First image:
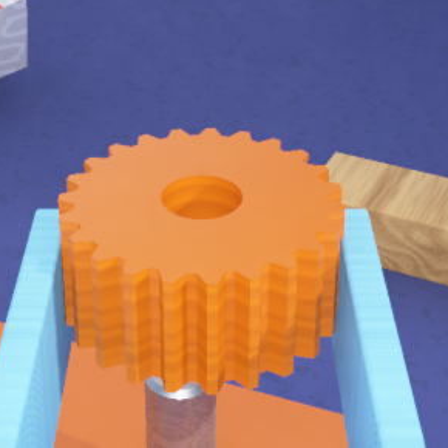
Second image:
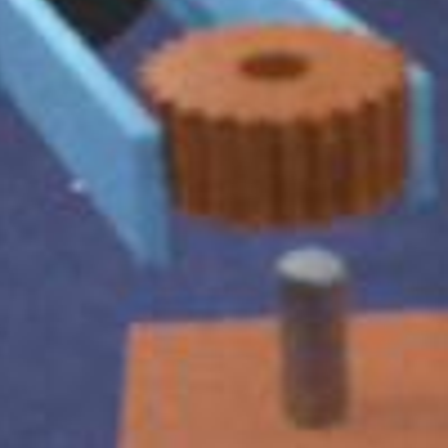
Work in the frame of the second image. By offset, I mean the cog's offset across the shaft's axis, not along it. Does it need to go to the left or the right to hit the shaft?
right

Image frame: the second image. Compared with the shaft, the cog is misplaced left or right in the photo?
Left

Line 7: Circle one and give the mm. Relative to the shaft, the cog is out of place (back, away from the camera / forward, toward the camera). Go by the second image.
Back, away from the camera, 1.1 mm

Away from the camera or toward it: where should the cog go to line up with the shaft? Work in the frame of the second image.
Toward it

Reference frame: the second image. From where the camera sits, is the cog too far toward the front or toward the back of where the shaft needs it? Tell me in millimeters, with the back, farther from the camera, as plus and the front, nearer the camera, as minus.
+1.1 mm
